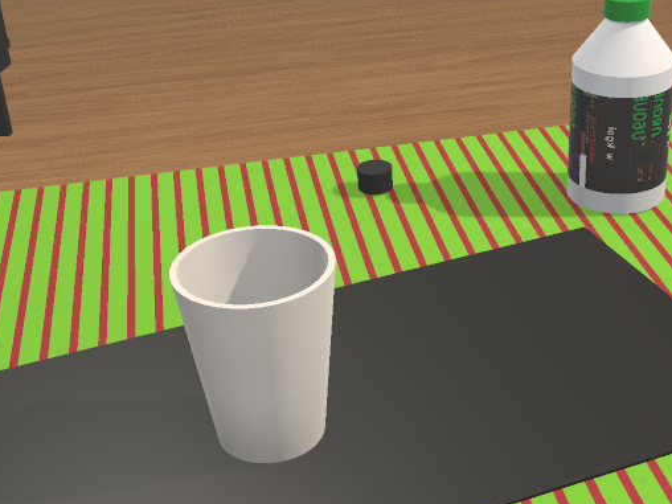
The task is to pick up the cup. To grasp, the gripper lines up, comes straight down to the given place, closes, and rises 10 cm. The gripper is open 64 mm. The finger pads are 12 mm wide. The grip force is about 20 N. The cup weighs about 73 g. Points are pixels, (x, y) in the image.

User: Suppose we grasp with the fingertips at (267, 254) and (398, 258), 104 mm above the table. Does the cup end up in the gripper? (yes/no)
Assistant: no
